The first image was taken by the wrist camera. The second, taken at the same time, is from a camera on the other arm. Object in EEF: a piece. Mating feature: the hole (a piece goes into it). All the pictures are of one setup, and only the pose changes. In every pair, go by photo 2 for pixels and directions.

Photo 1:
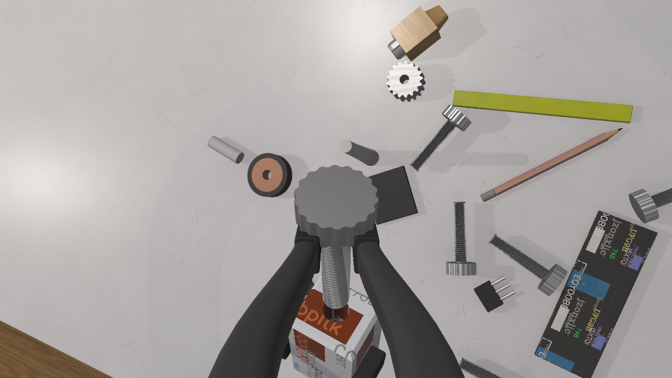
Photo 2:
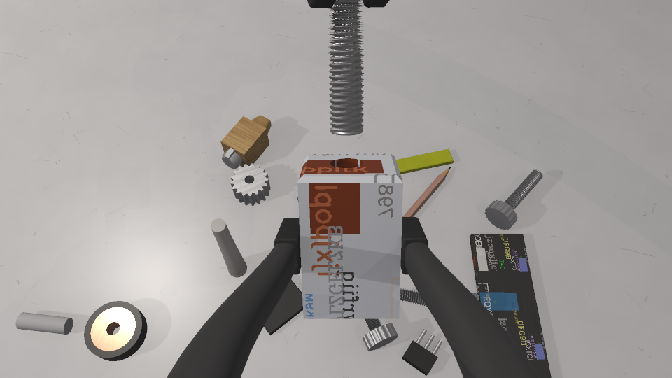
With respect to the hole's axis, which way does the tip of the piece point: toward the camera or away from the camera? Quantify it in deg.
0.0°
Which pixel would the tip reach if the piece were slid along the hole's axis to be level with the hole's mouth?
[347, 163]
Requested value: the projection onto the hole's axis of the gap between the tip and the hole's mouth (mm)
11 mm

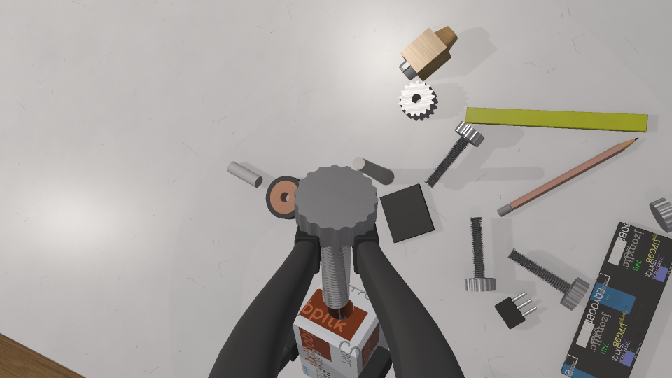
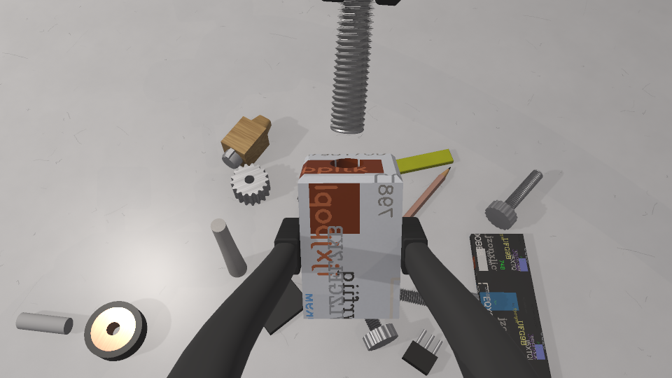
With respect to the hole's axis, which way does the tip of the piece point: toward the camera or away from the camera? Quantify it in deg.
Away, 1.8°
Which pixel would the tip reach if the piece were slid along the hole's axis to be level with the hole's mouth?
[347, 165]
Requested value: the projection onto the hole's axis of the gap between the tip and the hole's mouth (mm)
13 mm

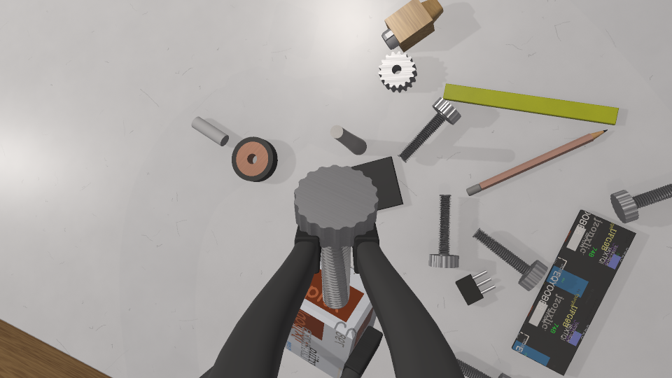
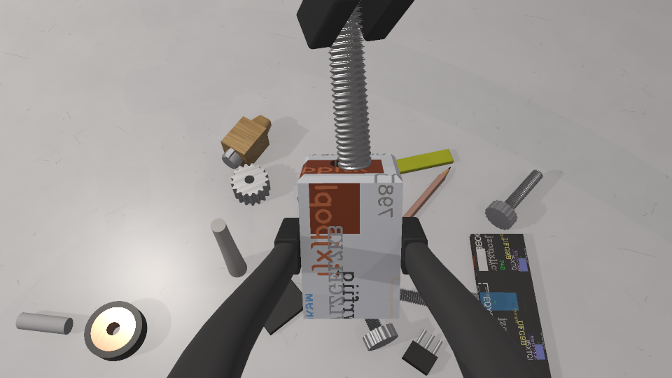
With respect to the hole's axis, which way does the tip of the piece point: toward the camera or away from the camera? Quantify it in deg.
Away, 2.0°
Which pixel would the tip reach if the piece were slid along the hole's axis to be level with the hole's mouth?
[354, 166]
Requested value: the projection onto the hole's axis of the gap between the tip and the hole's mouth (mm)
1 mm

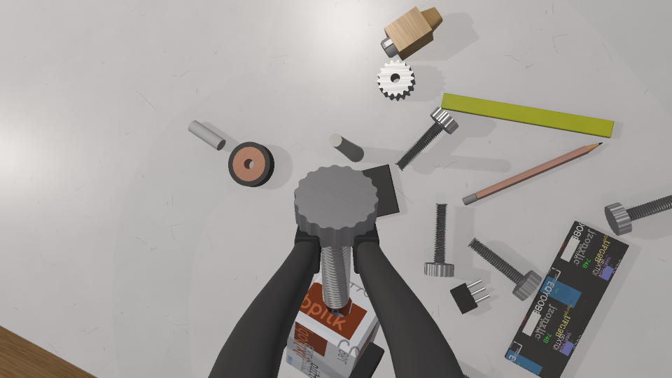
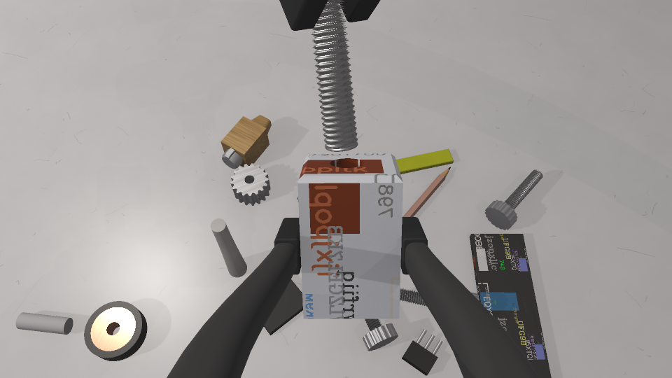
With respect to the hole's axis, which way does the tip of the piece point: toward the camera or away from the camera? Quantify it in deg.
Away, 2.5°
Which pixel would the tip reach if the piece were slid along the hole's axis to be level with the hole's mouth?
[341, 164]
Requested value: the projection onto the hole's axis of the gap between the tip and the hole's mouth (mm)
6 mm
